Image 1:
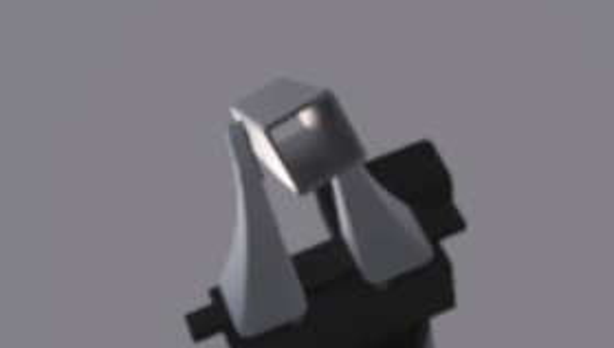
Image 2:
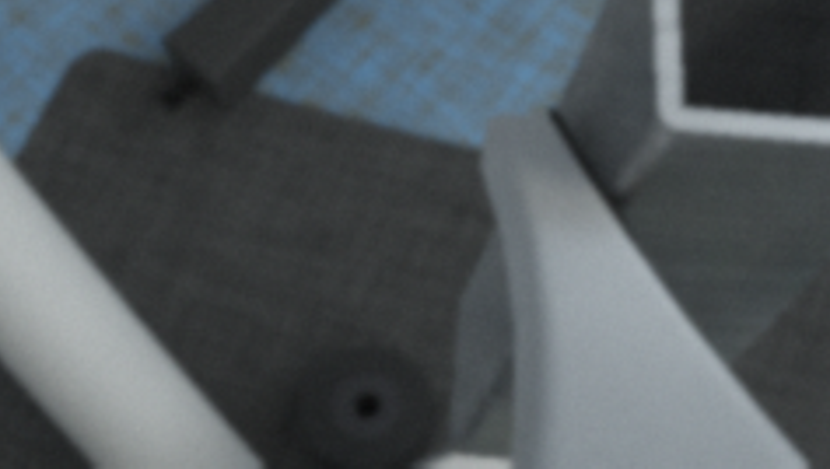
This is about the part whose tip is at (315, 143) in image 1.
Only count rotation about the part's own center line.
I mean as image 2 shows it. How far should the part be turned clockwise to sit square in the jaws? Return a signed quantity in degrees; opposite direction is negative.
-8

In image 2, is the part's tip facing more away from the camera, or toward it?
away

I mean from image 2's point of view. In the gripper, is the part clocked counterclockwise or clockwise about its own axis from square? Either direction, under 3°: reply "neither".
clockwise
